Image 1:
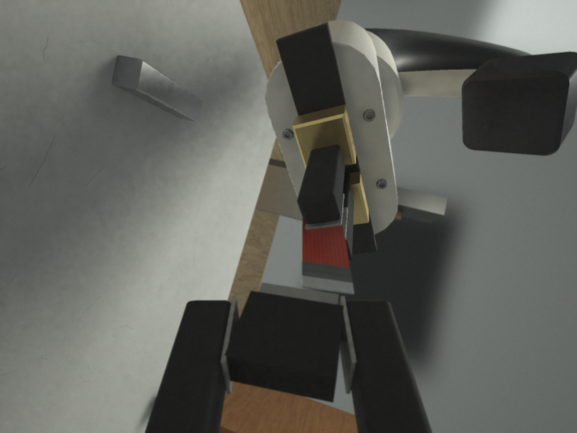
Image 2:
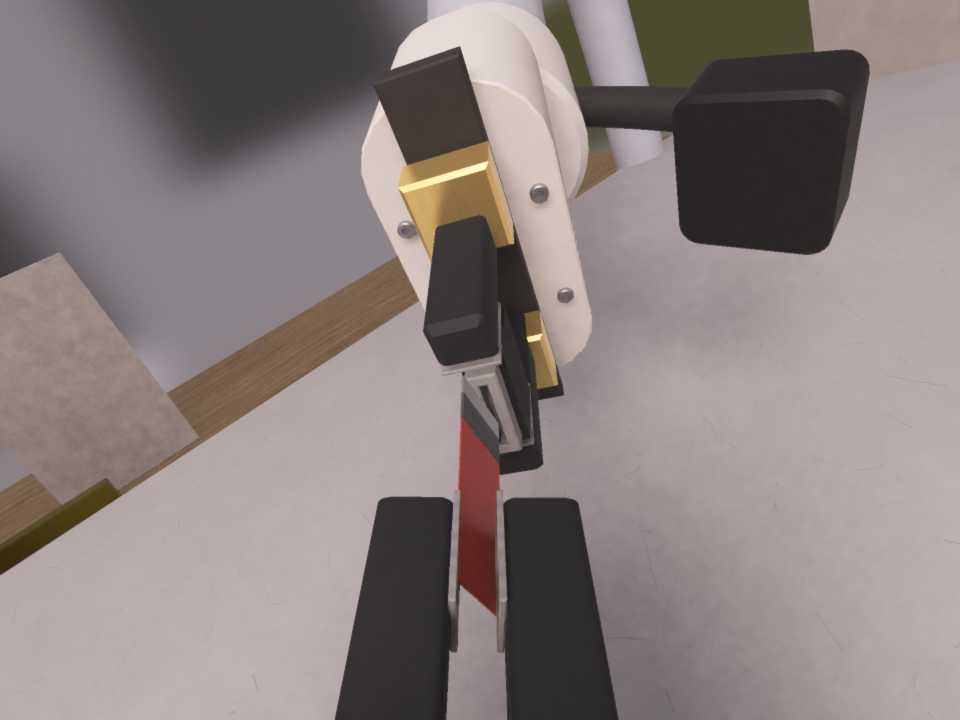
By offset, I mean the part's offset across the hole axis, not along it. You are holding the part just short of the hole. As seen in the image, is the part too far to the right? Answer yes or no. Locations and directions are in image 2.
No
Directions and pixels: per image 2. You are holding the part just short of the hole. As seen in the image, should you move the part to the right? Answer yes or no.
Yes
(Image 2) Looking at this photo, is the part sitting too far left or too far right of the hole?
It's sitting too far left.
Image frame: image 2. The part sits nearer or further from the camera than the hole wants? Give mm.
Nearer, 7 mm.
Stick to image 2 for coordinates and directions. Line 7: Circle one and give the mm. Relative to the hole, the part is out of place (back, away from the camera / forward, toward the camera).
Forward, toward the camera, 7 mm
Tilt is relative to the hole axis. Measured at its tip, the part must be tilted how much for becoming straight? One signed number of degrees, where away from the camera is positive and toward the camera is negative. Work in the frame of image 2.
+9°
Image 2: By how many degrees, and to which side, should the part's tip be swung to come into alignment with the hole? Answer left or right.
4 degrees, right
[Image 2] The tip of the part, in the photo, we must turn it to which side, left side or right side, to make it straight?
right
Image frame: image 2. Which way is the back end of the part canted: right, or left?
It's canted right.
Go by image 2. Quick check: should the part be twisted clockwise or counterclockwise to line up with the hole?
clockwise
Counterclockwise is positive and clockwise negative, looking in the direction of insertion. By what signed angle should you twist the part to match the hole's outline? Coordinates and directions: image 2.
-9°
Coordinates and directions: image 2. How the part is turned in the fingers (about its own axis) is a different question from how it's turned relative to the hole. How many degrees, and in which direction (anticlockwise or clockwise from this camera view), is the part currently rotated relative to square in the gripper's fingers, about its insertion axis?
27°, anticlockwise
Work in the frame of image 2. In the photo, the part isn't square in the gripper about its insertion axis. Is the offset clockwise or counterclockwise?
Counterclockwise
